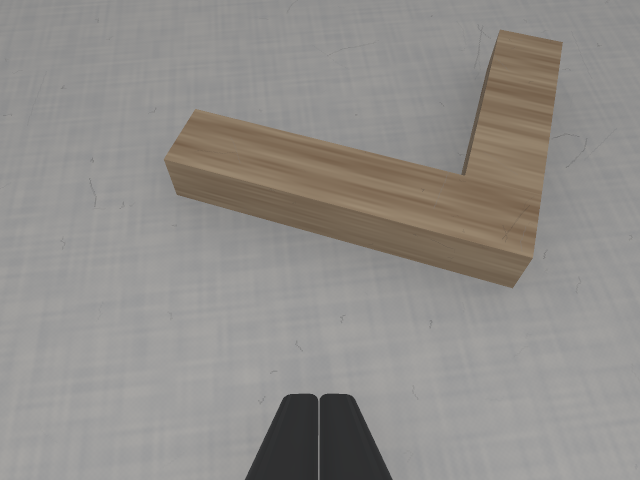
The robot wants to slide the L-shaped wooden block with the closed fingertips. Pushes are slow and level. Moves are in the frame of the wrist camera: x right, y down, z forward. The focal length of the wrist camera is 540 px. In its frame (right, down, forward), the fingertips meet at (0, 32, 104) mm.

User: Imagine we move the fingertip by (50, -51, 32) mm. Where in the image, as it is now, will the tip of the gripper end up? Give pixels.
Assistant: (516, 162)

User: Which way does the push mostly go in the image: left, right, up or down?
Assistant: up

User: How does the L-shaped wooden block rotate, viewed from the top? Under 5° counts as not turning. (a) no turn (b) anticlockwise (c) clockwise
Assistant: b
